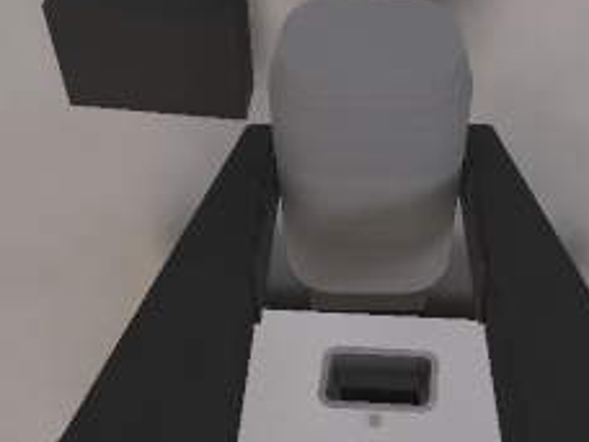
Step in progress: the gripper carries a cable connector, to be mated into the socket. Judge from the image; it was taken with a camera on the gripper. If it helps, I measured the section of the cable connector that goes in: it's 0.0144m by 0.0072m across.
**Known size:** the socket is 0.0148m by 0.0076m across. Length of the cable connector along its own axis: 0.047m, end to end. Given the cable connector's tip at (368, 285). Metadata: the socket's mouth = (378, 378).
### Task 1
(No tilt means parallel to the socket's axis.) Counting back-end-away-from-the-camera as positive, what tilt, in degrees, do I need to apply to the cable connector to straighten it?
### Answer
5 degrees
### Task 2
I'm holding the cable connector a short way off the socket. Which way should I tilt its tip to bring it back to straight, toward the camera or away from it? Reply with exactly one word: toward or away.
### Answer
toward
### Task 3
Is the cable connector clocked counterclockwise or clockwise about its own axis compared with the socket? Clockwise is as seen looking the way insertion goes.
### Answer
counterclockwise
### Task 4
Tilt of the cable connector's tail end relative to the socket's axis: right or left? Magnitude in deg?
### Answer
3 degrees right
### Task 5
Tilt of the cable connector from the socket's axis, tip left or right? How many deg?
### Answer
3 degrees left
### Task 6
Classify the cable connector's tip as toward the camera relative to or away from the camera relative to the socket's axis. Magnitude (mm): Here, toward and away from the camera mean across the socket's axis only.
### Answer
0.0 mm
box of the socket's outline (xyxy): [324, 352, 431, 406]
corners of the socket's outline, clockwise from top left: (330, 352), (431, 357), (428, 406), (324, 400)
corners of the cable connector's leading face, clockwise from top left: (311, 259), (424, 260), (426, 311), (310, 311)
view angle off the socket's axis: 27 degrees
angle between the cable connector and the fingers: 62 degrees
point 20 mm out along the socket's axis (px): (371, 307)
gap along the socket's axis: 25.3 mm
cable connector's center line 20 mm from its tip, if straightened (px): (358, 189)
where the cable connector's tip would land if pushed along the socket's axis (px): (377, 378)
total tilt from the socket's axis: 6 degrees
